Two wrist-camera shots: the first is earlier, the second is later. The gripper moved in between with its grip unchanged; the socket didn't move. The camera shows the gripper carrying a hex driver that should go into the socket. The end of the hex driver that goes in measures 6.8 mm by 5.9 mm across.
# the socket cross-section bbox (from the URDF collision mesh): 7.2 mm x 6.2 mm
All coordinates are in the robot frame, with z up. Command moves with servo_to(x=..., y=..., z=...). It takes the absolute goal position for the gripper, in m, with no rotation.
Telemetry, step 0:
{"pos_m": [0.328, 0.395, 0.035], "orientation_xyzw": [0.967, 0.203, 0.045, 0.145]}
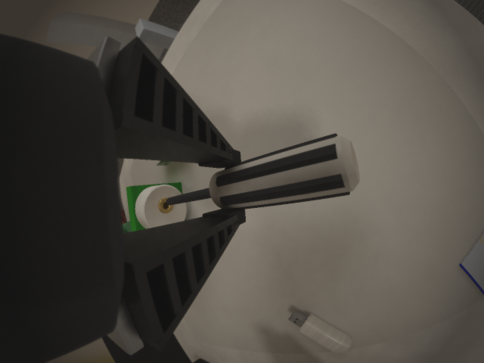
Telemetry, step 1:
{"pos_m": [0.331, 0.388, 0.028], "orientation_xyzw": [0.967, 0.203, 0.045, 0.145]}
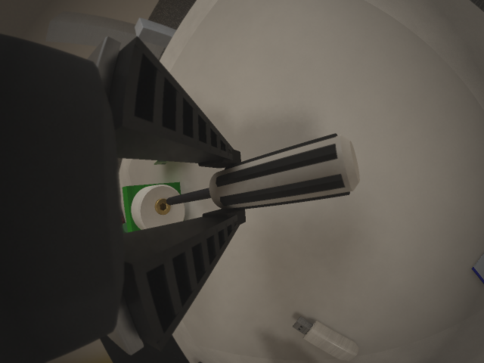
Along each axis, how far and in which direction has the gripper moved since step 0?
[0.003, -0.007, -0.007]
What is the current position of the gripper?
[0.331, 0.388, 0.028]
